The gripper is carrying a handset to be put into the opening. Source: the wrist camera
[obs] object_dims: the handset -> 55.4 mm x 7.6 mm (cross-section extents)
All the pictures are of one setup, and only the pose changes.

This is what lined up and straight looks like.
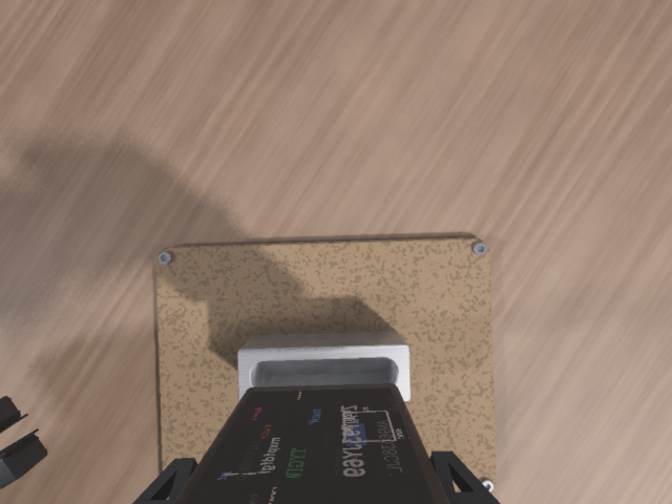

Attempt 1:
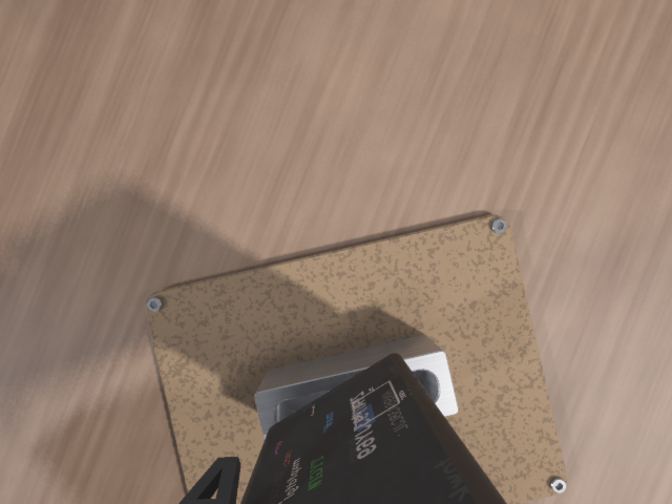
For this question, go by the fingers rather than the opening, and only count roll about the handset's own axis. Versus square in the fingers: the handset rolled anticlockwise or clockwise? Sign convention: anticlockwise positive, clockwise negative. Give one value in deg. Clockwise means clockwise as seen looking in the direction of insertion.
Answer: 29
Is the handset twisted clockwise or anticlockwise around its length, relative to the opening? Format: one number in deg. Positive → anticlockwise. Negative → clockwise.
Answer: 18
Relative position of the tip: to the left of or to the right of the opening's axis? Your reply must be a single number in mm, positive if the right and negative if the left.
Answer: -6.9
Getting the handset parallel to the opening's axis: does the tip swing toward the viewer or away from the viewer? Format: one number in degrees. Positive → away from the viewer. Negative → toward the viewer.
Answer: -1
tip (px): [336, 399]

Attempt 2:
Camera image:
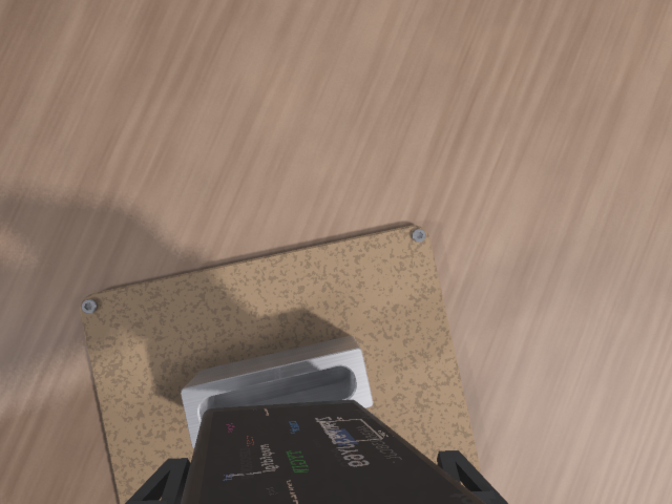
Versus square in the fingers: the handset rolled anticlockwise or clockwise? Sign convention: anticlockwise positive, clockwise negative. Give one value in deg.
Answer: -2
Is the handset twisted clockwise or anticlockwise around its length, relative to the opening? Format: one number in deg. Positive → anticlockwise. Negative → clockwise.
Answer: -13
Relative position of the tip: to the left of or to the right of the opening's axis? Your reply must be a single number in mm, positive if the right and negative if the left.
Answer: 3.3
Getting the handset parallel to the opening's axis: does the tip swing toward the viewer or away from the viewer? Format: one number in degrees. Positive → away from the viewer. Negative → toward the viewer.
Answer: -7
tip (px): [284, 414]

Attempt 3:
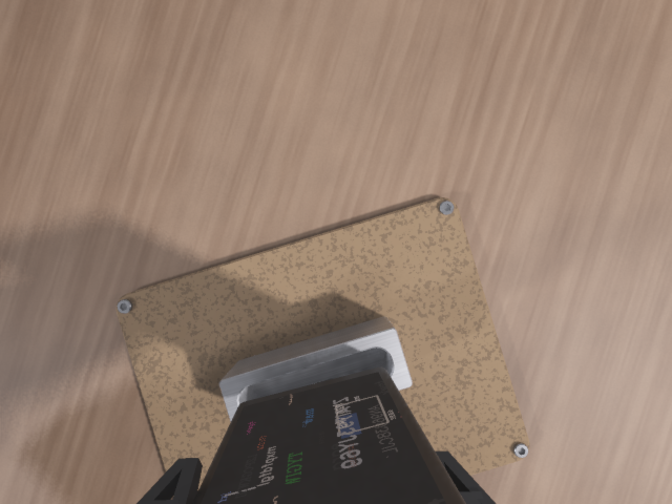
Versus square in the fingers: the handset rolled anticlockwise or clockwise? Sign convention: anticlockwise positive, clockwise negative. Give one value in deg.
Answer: 12
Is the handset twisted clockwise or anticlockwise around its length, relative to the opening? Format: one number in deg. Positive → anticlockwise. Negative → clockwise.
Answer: -3
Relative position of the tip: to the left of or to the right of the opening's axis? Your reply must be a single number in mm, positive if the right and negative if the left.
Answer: 0.1
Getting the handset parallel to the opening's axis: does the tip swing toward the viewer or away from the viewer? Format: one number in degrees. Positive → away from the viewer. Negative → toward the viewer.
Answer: 0
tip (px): [314, 394]
